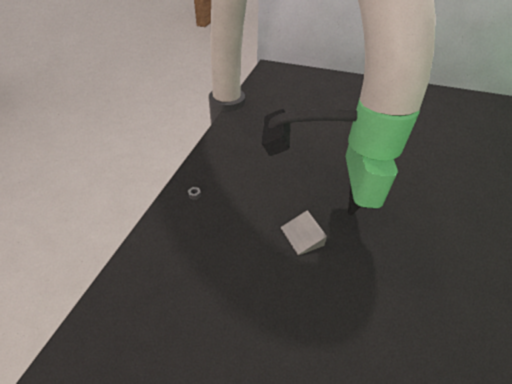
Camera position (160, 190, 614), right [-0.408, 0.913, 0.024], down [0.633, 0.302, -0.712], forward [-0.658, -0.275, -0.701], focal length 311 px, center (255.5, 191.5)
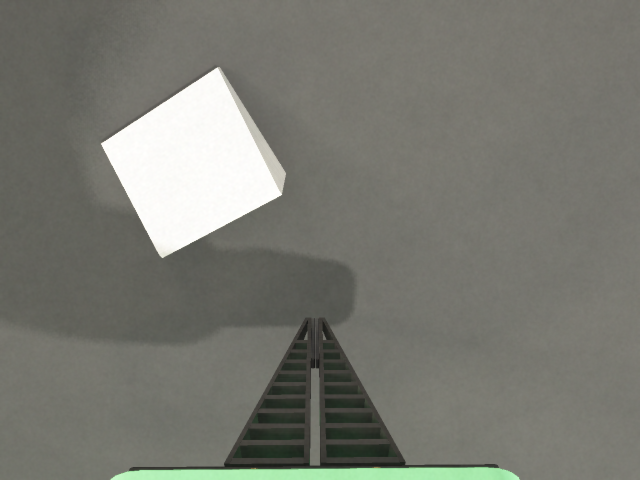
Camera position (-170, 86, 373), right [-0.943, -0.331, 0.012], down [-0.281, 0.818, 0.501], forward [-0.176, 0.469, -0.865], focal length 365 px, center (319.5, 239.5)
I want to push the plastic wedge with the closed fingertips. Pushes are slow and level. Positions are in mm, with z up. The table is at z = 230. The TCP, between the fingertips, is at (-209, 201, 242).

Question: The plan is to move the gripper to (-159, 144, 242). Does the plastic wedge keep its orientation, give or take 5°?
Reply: No.

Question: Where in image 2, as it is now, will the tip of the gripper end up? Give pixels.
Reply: (239, 183)

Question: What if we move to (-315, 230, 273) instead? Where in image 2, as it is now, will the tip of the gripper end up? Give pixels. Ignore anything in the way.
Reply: (498, 460)

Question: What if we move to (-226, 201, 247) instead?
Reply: (348, 339)

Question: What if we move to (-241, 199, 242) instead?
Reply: (377, 335)

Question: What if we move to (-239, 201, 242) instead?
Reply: (371, 337)

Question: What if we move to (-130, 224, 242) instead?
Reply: (138, 317)
